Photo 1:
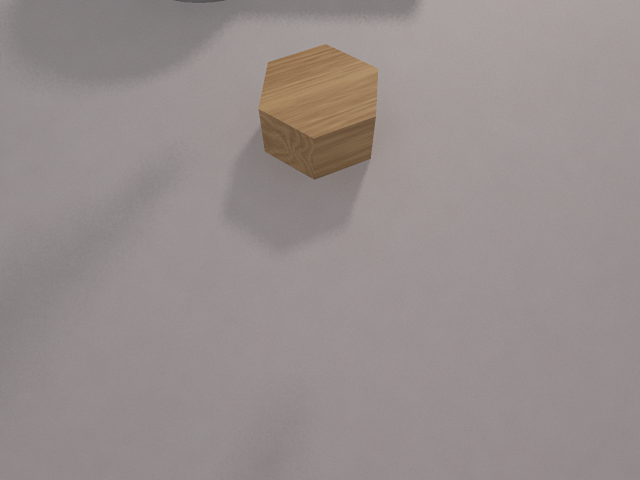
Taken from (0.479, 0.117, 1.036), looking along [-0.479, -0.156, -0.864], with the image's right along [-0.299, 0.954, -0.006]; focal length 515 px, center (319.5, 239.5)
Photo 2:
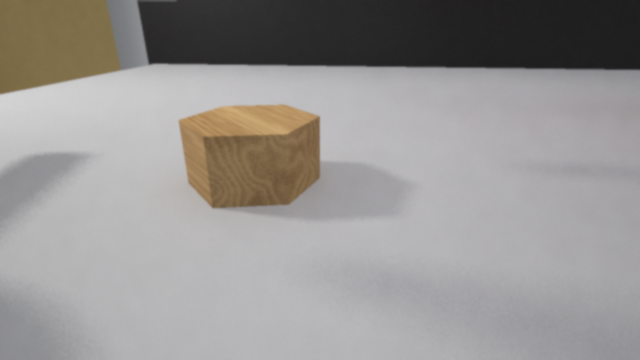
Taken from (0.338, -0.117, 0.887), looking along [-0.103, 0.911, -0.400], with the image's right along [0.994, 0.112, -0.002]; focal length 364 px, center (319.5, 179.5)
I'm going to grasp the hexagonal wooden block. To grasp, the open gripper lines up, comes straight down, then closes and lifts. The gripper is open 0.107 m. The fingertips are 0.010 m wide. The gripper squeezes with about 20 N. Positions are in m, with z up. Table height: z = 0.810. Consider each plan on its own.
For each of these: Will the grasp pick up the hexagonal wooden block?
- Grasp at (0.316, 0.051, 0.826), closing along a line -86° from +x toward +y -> No
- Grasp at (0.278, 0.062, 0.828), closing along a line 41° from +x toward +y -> Yes
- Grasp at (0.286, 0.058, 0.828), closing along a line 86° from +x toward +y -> Yes
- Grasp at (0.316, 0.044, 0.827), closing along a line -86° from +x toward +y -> No
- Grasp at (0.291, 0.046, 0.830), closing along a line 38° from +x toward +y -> Yes
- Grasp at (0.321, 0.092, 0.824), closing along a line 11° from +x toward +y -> No
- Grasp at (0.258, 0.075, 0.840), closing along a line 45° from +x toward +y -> No
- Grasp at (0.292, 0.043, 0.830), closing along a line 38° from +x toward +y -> Yes
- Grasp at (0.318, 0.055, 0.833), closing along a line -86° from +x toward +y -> No
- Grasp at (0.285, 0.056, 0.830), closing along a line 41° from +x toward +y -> Yes
